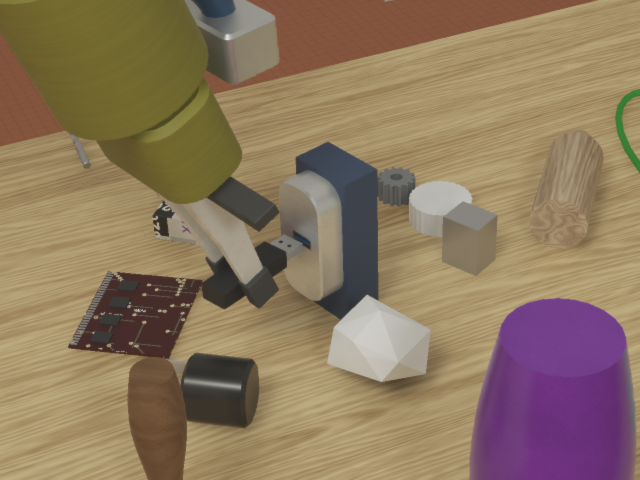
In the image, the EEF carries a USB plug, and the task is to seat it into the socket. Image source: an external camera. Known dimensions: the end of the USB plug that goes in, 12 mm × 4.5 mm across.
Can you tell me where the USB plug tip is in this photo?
(293, 242)
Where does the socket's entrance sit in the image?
(301, 240)
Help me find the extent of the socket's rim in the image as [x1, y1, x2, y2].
[293, 230, 310, 250]
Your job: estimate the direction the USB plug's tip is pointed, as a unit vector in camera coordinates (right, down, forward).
[0.66, -0.45, 0.60]
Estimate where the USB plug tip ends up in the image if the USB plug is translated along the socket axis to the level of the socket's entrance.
(298, 239)
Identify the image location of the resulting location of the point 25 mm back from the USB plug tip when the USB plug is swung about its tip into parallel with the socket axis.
(252, 263)
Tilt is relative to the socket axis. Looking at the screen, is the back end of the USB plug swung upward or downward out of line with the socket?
downward
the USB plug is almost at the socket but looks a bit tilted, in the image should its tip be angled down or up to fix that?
its tip should be angled down.
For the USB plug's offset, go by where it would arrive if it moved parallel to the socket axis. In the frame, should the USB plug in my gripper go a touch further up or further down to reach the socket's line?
down
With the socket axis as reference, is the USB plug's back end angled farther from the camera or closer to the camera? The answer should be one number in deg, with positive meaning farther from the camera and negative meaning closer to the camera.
-6
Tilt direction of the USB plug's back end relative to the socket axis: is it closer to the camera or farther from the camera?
Closer
